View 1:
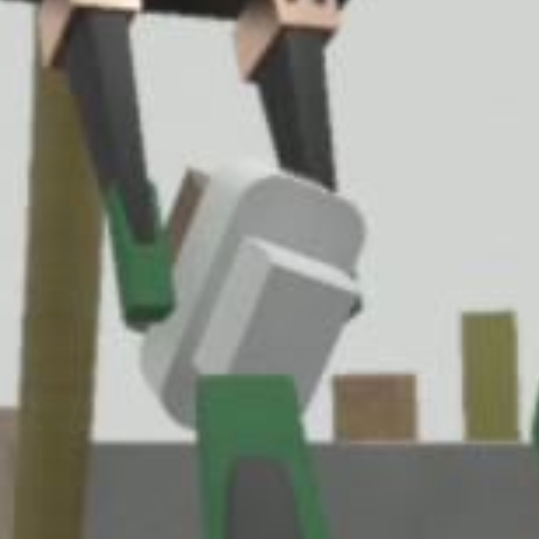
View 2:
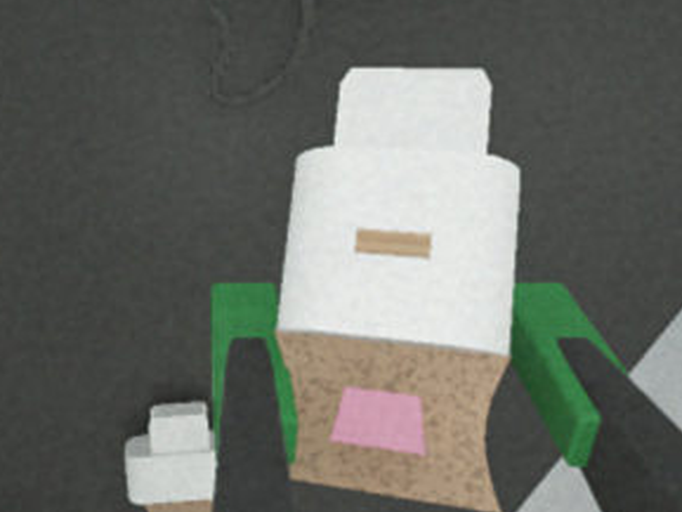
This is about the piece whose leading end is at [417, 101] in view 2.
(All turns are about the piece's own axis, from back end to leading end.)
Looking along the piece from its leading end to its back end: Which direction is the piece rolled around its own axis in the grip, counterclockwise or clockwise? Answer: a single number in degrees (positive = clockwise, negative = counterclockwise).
16

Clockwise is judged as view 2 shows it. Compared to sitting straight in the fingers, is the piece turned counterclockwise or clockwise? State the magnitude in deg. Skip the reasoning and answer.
counterclockwise, 16°

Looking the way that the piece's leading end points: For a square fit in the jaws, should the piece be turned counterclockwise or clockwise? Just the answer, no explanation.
clockwise

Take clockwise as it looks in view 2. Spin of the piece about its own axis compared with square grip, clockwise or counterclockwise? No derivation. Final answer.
counterclockwise

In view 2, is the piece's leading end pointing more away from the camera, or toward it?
away
